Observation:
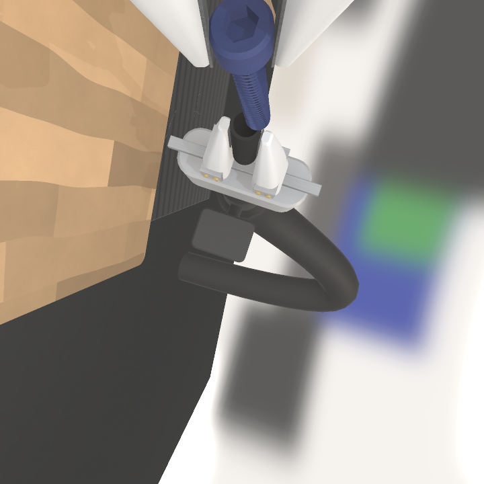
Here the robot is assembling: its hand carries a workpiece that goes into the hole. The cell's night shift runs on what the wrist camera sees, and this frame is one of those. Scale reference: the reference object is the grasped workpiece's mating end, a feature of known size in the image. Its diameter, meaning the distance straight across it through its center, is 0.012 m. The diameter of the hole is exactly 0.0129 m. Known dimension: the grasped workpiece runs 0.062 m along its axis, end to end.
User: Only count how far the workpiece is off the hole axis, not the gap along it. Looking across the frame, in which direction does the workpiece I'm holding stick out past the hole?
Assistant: To the right.
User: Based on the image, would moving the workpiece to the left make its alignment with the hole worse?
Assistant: No
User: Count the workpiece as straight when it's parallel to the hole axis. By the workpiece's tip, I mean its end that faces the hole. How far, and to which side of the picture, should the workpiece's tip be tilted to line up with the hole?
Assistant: 8° to the left
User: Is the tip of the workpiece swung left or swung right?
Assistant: It's swung right.
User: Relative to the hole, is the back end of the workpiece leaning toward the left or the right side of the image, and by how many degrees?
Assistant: Toward the left side, 8 degrees
